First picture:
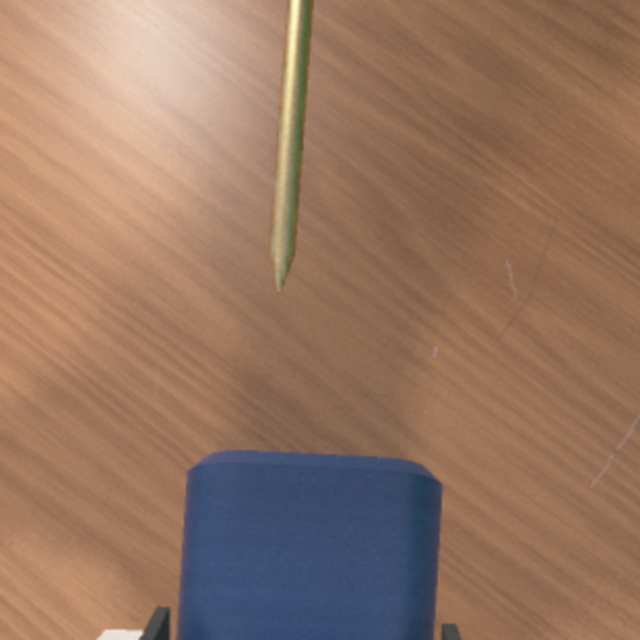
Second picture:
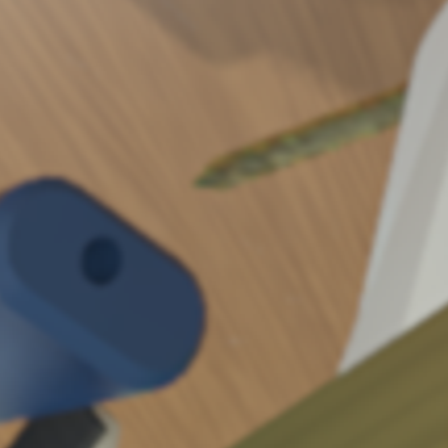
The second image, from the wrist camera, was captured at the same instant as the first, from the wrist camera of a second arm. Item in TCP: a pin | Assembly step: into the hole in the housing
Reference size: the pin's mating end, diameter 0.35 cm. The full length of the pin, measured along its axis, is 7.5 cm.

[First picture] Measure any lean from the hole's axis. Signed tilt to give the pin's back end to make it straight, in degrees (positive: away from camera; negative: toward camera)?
-2°
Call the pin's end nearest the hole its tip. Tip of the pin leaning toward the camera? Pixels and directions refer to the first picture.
Yes
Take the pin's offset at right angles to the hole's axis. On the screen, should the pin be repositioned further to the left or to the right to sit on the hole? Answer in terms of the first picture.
It should be repositioned further to the right.
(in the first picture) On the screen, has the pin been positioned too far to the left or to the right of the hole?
It has been positioned too far to the left.
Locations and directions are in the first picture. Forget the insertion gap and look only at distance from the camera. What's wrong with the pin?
Too far from the camera.
